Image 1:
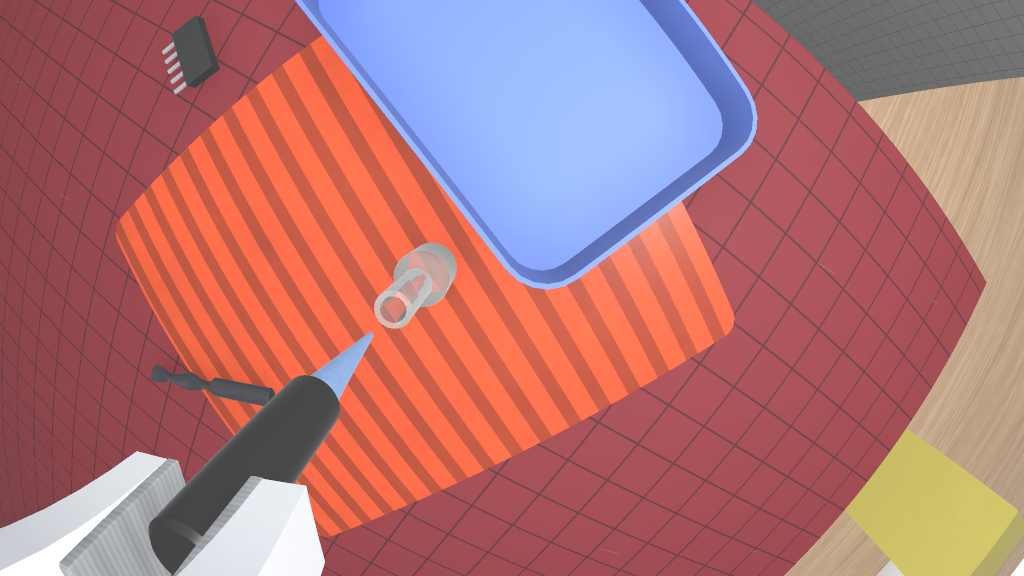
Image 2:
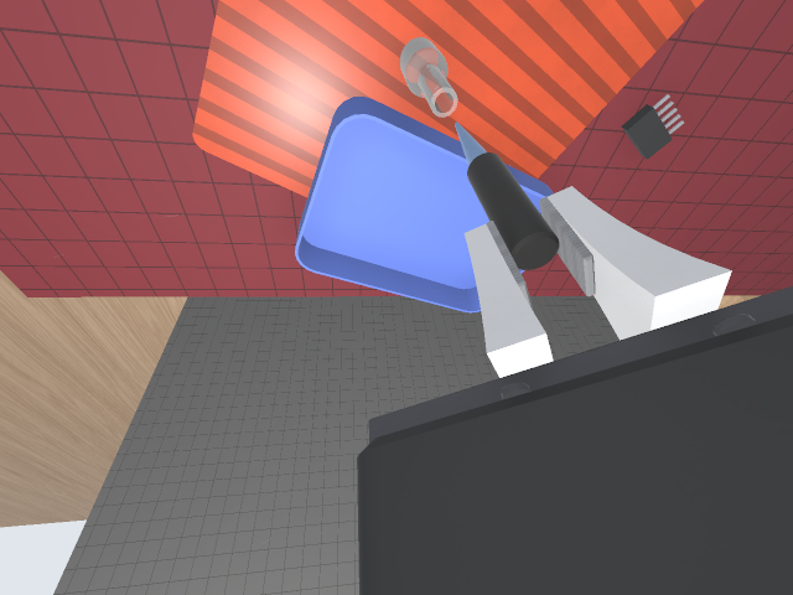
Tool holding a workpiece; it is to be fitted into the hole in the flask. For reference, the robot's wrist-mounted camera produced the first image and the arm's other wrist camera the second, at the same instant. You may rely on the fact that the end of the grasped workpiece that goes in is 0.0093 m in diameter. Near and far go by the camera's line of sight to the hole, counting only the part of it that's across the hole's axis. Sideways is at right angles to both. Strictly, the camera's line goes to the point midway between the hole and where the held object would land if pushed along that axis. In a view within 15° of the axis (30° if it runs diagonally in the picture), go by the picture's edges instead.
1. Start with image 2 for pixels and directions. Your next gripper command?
It's lined up and straight, so slide it straight in.
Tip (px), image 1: (370, 335)
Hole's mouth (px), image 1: (393, 309)
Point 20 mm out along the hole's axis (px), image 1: (378, 325)
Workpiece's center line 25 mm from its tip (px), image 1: (343, 366)
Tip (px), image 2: (456, 124)
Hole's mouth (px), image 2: (444, 102)
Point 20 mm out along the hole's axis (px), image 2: (452, 116)
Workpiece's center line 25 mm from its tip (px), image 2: (470, 146)
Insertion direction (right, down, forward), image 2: [-0.10, -0.72, 0.69]
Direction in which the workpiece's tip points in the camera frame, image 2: [-0.10, -0.72, 0.69]
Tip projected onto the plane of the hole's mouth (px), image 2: (443, 102)
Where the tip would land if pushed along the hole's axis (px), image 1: (393, 309)

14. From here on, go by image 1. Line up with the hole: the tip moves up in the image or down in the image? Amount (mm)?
0.0 mm
